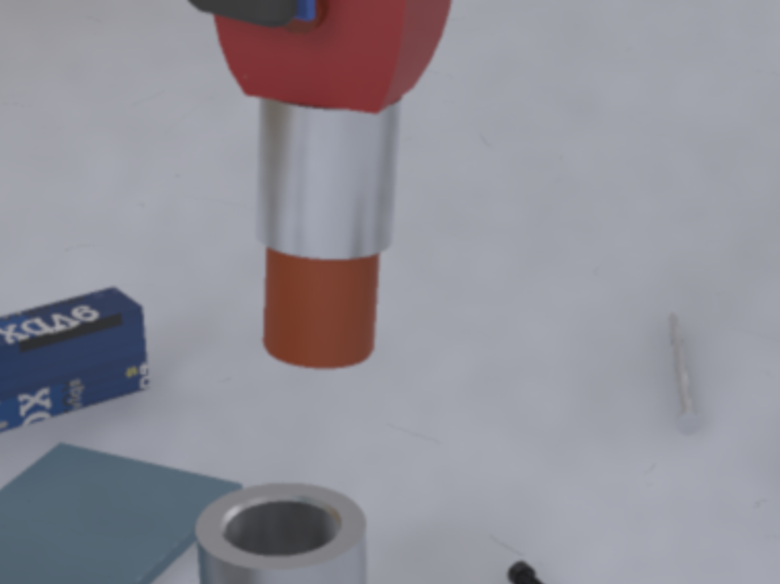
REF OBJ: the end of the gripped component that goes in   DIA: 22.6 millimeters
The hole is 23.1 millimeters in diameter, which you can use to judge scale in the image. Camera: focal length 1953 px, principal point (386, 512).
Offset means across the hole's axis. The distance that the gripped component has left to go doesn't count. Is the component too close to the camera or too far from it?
Too far
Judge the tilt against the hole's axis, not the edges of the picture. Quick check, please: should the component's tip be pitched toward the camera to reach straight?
No
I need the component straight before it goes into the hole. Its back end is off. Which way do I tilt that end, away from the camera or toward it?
Toward the camera.
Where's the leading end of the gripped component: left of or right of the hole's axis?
Right
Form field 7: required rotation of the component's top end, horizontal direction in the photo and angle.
Left, 4°
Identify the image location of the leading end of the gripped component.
(318, 349)
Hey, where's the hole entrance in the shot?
(281, 524)
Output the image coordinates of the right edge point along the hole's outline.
(336, 522)
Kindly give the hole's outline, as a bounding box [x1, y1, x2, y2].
[225, 496, 336, 553]
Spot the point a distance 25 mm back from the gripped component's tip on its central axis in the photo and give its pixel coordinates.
(324, 230)
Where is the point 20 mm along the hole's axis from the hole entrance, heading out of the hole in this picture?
(277, 439)
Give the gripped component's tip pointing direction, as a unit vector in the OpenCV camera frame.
[-0.06, 0.90, 0.44]
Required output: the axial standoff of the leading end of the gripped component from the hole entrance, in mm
34.3
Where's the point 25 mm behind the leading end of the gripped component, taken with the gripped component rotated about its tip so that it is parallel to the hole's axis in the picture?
(314, 233)
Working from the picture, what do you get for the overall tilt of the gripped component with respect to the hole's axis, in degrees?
6
